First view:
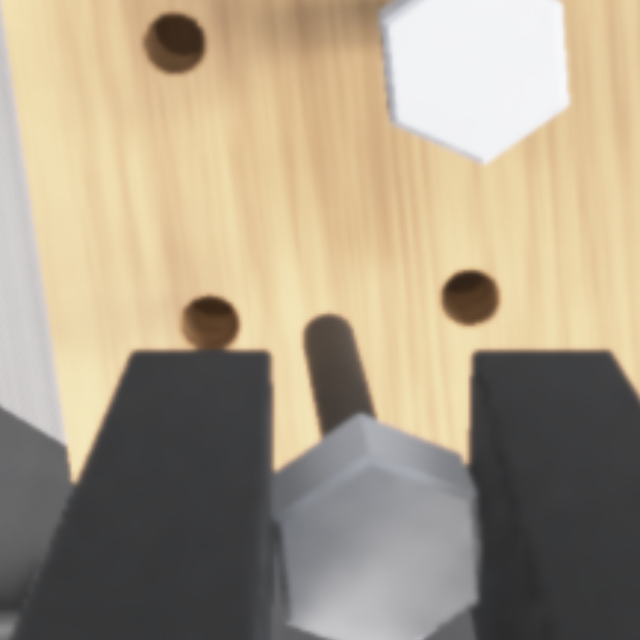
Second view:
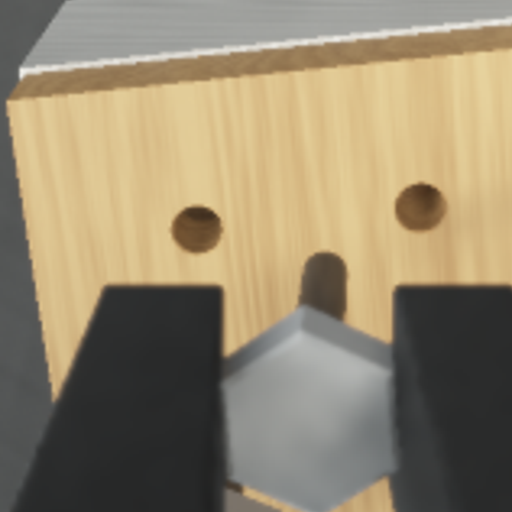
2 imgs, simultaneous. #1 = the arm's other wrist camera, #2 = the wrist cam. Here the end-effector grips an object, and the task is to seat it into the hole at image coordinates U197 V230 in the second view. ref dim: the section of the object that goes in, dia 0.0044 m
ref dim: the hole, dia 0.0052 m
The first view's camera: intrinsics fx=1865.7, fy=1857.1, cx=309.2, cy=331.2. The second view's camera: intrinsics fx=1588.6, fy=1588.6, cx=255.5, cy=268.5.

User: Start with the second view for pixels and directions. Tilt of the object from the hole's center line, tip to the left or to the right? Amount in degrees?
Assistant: Right, 4°

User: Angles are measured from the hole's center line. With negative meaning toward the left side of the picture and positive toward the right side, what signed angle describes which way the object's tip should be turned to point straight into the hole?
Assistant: -4°

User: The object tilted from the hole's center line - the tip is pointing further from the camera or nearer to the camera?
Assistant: Further

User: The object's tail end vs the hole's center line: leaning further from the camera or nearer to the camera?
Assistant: Nearer

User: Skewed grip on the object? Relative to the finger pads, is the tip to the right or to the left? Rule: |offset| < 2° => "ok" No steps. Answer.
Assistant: Right
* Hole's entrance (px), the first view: (469, 298)
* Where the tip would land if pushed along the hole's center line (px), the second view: (320, 232)
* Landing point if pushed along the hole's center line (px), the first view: (326, 296)
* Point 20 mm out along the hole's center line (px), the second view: (190, 295)
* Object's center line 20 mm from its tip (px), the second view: (318, 337)
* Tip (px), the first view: (328, 338)

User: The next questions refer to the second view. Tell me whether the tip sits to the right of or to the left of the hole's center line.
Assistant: Right

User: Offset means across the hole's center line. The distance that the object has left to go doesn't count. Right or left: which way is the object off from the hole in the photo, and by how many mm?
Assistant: Right, 12.7 mm
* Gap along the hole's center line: 13.1 mm
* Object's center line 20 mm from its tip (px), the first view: (350, 431)
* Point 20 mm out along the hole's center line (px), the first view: (490, 365)
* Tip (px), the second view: (325, 273)

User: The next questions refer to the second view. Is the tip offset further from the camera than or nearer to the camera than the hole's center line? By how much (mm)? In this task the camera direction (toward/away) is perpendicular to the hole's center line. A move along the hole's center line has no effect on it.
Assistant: Further, 0.3 mm

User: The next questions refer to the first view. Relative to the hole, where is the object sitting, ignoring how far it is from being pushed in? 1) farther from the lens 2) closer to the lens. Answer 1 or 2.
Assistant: 2

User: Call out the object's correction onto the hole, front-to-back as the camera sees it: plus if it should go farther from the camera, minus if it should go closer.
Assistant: +2.5 mm
